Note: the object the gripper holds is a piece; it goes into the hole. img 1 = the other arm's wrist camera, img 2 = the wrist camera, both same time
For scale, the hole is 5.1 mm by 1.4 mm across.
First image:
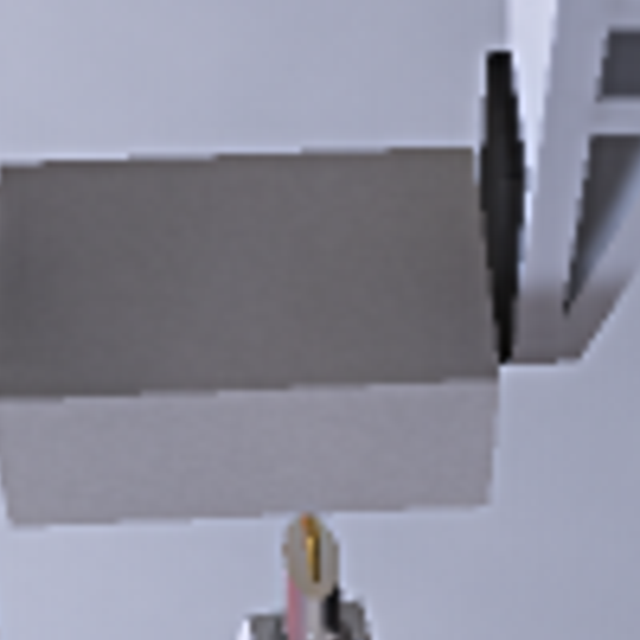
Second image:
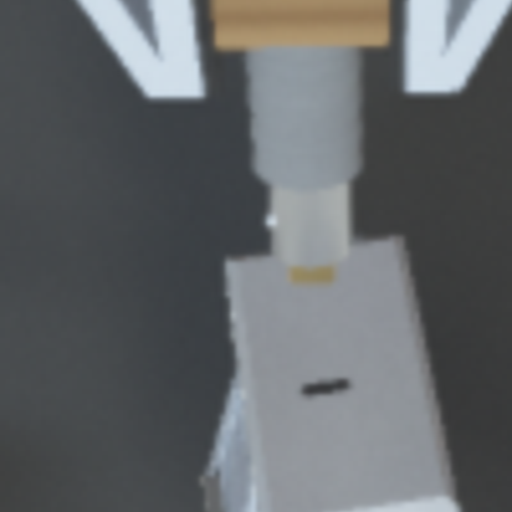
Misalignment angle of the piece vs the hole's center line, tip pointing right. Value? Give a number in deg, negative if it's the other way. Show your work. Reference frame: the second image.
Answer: Tip at (312, 281)
30 mm back along its center line: (305, 102)
If it were straight, that would be at (304, 103)
The difference has a component of 1.0 px right
At about 11.55 px/mm, that's 1.0 / 11.55 = 0.1 mm
Its back end leans asin(0.1 / 30) = 0° that way
So: 0

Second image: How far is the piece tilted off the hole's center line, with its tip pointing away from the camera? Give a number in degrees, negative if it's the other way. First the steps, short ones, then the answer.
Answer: Tip at (312, 281)
30 mm back along its center line: (305, 102)
If it were straight, that would be at (304, 103)
The difference has a component of 0.4 px farther from the camera
At about 9.34 px/mm, that's 0.4 / 9.34 = 0.0 mm
Its back end leans asin(0.0 / 30) = 0° that way
So: 0

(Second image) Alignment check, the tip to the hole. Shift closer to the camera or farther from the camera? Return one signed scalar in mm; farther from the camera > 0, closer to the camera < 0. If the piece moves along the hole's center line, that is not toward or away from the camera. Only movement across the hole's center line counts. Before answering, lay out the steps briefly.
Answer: The second image: tip at (312, 281), hole at (325, 387)
The first image: tip at (310, 513), hole at (228, 424)
Let g be the gap along the axis, d the offset away from the second image's camera, and s the offset to the right in the second image
s ≈ -0.9 mm
In the second image it looks 10.4 mm out along the axis: 0.46 g + 0.89 d = 10.4
In the first image it looks 7.0 mm out along the axis: 0.56 g - 0.06 d - 0.82 s = 7.0
Solving: g = 11.8 mm, d = 5.6 mm
So: -5.6

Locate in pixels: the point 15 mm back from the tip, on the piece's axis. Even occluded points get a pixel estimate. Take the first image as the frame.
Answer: (313, 613)

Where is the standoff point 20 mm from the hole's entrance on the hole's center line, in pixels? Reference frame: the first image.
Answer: (238, 570)

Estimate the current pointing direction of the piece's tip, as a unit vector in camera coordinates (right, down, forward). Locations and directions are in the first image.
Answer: [0.01, -0.62, -0.79]

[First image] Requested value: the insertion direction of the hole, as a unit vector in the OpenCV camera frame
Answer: [0.01, -0.62, -0.78]

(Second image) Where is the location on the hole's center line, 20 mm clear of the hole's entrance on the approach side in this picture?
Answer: (321, 287)

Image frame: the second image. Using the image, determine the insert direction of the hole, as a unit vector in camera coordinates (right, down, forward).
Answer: [-0.02, 0.63, 0.77]

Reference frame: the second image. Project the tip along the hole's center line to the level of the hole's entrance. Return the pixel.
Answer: (315, 339)

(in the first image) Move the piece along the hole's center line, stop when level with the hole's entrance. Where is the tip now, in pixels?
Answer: (308, 423)
